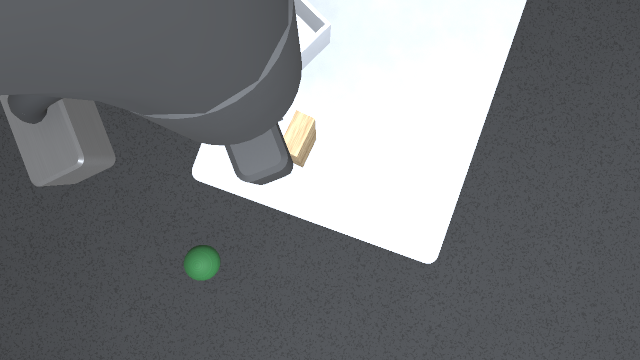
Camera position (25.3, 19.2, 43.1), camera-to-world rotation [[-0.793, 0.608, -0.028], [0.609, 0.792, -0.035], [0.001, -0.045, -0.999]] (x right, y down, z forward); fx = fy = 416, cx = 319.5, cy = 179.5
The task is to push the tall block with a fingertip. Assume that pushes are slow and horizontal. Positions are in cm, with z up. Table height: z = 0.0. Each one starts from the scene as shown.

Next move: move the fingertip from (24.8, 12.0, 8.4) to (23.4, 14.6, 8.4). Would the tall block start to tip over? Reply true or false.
true

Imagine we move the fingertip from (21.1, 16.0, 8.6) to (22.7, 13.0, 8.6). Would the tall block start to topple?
Yes.
